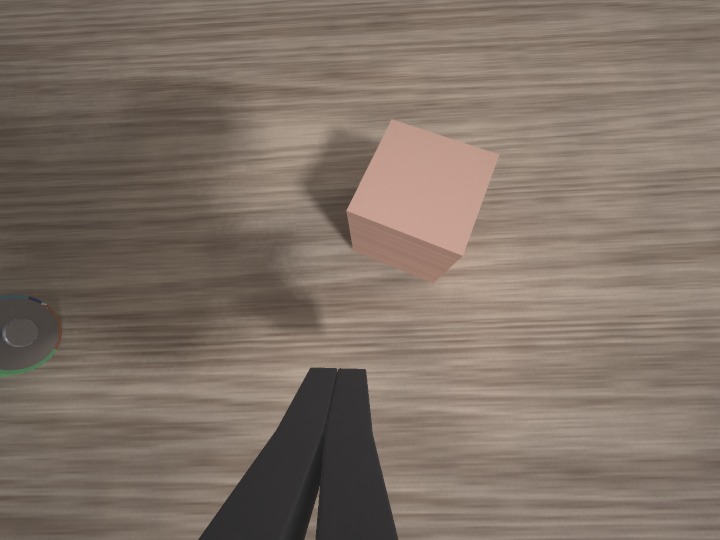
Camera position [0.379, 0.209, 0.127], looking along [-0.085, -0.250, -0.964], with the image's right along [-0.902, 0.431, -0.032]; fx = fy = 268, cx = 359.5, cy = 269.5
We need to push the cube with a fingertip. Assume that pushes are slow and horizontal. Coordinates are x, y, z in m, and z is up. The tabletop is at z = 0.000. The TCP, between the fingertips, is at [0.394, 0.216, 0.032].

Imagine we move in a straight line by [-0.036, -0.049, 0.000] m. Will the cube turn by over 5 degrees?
Yes.
